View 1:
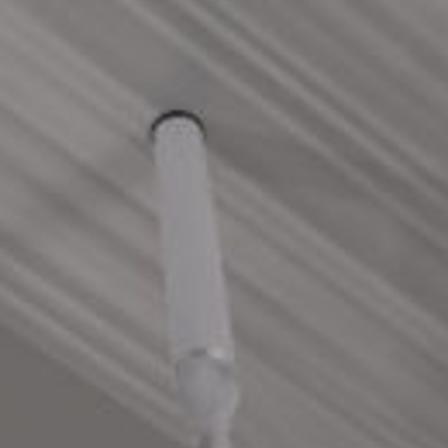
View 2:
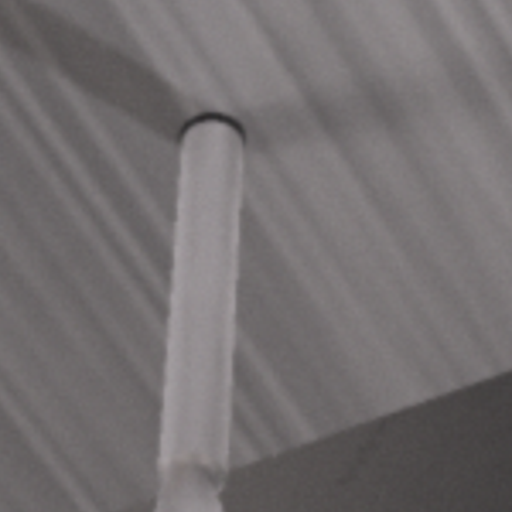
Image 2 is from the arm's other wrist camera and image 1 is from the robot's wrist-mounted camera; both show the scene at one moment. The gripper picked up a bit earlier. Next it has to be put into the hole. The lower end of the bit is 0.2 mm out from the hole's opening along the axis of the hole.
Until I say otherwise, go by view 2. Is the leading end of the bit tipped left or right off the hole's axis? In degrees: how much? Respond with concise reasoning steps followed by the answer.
Leading end at (212,140)
20 mm back along its center line: (196,408)
If it were straight, that would be at (218,416)
The difference has a component of 22.1 px left
At about 20.56 px/mm, that's 22.1 / 20.56 = 1.1 mm
Its tail end leans asin(1.1 / 20) = 3° that way, so its leading end points right
Answer: 3° right

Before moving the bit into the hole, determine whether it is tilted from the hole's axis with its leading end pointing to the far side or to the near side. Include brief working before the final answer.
Leading end at (212,140)
20 mm back along its center line: (196,408)
If it were straight, that would be at (218,416)
The difference has a component of 7.7 px to the near side
At about 14.5 px/mm, that's 7.7 / 14.5 = 0.5 mm
Its tail end leans asin(0.5 / 20) = 1° that way, so its leading end points to the far side
Answer: far side
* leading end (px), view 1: (177,136)
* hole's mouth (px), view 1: (177,134)
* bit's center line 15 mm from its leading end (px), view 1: (193,269)
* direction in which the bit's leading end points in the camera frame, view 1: [-0.06, -0.48, 0.87]
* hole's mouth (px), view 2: (212,137)
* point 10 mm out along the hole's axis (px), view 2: (215,268)
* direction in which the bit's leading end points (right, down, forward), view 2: [0.05, -0.54, 0.84]
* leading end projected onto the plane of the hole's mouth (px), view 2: (212,137)
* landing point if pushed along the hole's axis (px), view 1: (177,134)

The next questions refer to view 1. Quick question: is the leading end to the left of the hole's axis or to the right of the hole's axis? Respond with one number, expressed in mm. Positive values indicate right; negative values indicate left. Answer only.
0.0
